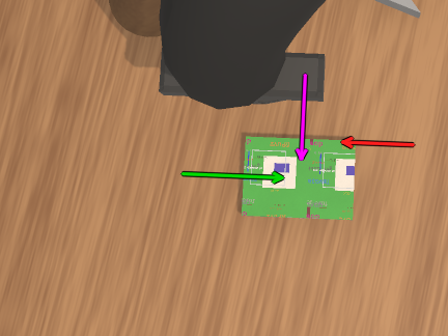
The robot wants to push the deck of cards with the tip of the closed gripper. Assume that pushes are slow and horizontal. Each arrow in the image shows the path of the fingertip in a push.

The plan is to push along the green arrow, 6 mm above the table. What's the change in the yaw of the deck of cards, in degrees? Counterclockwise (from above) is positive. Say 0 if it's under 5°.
0
